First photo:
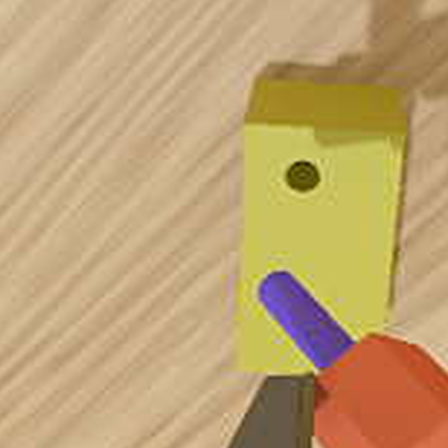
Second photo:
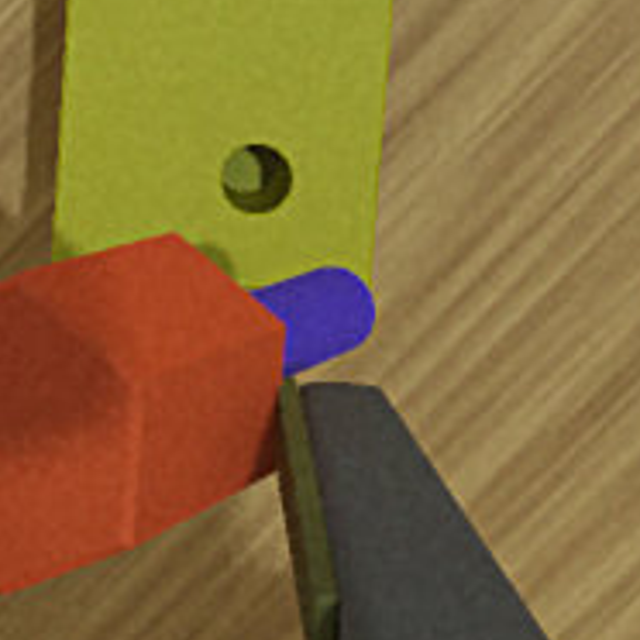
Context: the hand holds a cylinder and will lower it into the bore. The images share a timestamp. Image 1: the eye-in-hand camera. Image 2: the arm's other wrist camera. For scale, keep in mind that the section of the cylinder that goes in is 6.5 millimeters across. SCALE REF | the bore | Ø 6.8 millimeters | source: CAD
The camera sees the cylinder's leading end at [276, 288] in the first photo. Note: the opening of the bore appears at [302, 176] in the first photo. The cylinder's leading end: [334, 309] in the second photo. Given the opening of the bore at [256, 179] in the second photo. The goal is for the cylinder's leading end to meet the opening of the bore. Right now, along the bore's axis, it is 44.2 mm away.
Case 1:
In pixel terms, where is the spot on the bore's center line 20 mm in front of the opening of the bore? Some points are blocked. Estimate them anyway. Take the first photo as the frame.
[298, 226]

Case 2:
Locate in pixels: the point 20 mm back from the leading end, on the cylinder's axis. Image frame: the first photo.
[340, 360]

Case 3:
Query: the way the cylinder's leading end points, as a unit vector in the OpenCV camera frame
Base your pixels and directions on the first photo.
[-0.51, -0.41, 0.76]

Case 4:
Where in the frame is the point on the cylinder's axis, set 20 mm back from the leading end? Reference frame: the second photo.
[212, 356]

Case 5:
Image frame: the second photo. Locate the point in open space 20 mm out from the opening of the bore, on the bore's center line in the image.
[274, 217]

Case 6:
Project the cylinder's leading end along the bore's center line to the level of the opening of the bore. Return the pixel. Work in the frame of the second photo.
[280, 205]

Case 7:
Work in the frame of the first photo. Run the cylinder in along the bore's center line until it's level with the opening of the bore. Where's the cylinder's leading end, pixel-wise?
[290, 165]

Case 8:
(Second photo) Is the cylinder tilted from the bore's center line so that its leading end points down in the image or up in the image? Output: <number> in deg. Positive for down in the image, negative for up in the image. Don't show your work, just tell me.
+2.2

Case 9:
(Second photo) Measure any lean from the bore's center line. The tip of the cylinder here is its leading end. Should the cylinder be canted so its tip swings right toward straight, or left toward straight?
Left

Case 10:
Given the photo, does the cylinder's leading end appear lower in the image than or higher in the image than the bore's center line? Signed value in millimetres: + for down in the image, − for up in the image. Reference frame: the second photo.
+2.5

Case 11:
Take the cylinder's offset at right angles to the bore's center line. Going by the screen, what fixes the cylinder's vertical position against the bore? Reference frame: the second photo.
Bring it higher

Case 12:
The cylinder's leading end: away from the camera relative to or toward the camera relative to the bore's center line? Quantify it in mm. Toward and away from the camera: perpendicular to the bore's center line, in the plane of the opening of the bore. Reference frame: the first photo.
toward, 2.3 mm

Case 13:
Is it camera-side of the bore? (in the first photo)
Yes.
